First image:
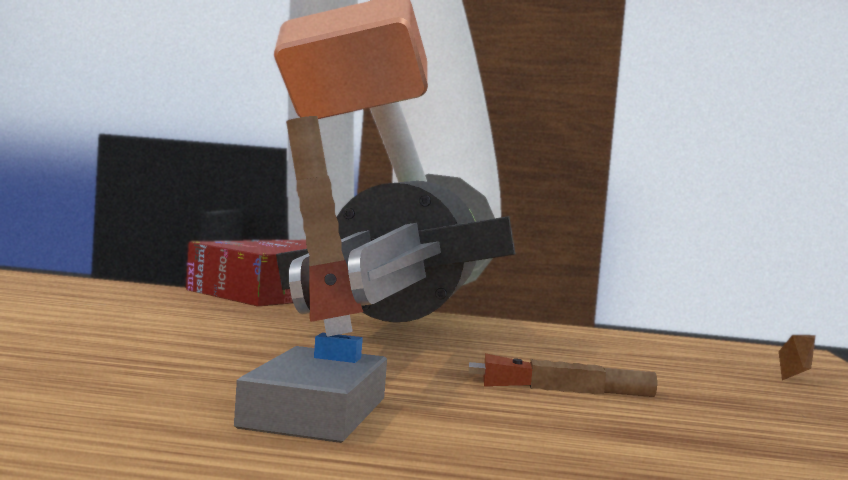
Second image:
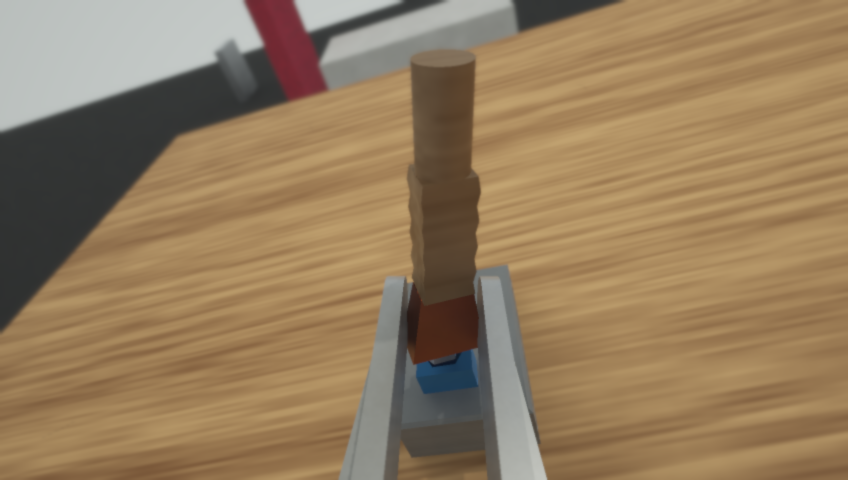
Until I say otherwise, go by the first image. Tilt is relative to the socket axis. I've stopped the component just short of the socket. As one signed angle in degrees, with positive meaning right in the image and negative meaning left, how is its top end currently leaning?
-14°

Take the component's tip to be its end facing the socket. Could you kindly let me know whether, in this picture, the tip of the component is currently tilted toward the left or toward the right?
The tip is tilted toward the right.

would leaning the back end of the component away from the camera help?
no

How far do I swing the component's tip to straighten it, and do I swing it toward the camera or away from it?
3°, away from the camera

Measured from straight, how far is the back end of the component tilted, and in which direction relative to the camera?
3°, away from the camera
